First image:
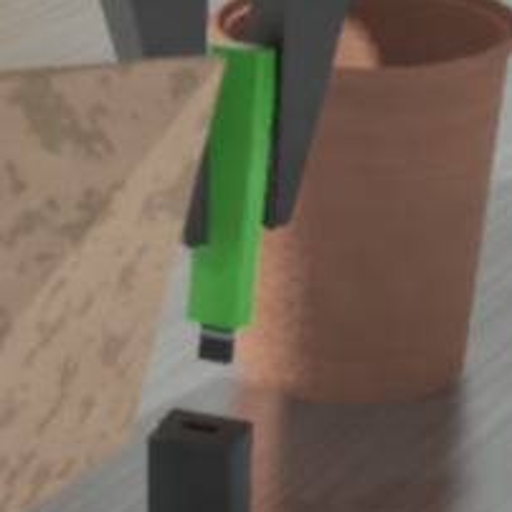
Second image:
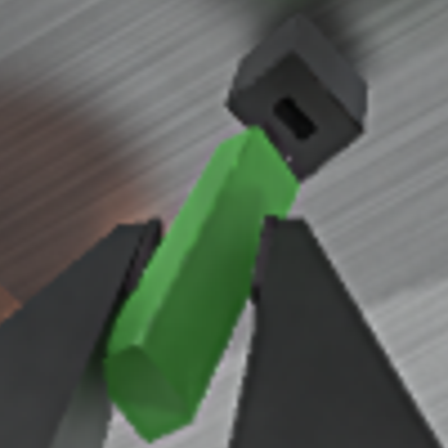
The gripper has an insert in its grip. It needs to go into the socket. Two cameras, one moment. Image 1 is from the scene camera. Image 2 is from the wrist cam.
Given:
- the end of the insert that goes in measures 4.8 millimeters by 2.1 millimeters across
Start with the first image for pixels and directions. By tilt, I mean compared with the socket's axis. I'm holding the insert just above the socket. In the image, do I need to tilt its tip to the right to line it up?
Yes
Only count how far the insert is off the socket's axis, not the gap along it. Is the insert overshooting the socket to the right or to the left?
right
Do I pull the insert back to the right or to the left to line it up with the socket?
left
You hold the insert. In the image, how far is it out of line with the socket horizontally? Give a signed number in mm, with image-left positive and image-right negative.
-1.8 mm
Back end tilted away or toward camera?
away
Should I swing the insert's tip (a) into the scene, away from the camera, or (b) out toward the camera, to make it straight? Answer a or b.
a
